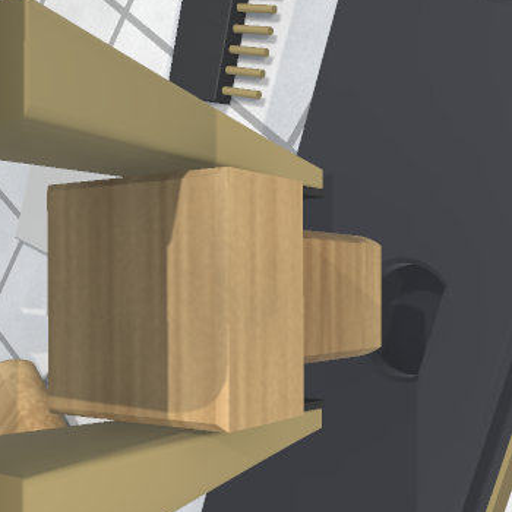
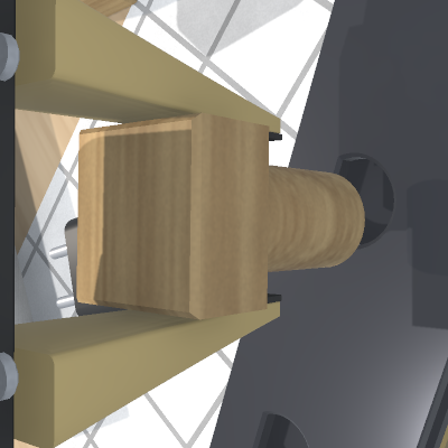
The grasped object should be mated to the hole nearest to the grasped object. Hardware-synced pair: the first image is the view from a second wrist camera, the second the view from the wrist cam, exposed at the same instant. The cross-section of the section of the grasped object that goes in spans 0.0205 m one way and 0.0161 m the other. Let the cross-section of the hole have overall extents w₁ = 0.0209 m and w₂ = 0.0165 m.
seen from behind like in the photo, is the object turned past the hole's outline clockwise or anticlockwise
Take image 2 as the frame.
anticlockwise
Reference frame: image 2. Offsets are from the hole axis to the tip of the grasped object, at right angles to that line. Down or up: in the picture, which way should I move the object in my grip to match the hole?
up
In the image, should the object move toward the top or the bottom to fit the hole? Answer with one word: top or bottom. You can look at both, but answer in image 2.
top
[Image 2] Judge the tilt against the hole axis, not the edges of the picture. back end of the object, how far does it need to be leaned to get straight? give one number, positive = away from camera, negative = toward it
-3°
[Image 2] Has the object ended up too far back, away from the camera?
No
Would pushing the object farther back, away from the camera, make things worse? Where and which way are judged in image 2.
No
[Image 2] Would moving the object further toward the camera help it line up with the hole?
No
